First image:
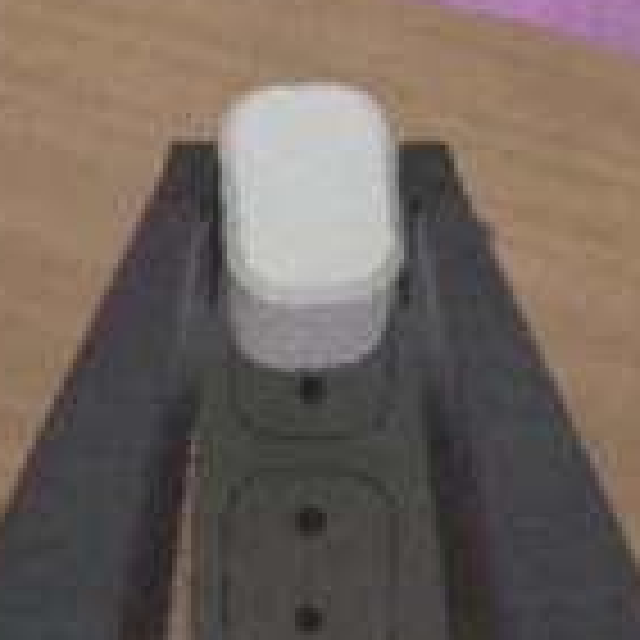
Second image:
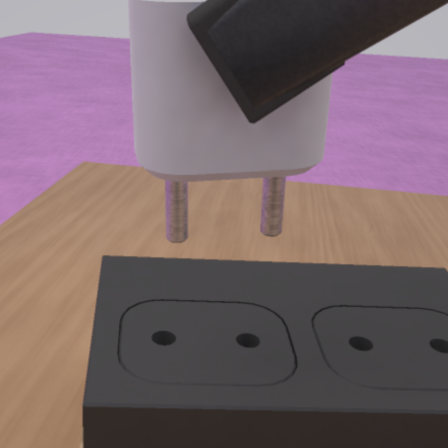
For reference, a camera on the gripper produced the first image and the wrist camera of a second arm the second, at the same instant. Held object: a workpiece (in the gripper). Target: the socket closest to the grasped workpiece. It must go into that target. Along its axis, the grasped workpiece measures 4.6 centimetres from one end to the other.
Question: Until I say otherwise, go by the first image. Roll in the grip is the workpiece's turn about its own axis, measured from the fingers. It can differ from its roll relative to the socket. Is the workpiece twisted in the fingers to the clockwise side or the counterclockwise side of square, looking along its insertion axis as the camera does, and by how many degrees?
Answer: the counterclockwise side, 5 degrees
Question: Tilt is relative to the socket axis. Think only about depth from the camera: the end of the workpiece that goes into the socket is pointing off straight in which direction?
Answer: Toward the camera
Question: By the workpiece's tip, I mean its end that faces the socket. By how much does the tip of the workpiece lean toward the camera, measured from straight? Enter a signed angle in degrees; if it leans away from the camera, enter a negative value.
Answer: 4°
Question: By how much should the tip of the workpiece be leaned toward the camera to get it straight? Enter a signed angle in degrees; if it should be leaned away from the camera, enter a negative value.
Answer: -4°
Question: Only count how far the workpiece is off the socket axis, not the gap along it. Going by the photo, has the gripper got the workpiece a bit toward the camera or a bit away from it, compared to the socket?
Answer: A bit toward the camera, 1.2 mm.
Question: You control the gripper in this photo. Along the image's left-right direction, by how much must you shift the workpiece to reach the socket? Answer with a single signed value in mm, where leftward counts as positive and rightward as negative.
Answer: -2.2 mm
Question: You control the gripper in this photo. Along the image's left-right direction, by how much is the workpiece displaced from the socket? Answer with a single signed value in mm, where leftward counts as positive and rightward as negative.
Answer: +2.2 mm
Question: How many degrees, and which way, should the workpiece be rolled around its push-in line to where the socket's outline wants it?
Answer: 6° clockwise.
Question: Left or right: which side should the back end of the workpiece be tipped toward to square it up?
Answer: Left
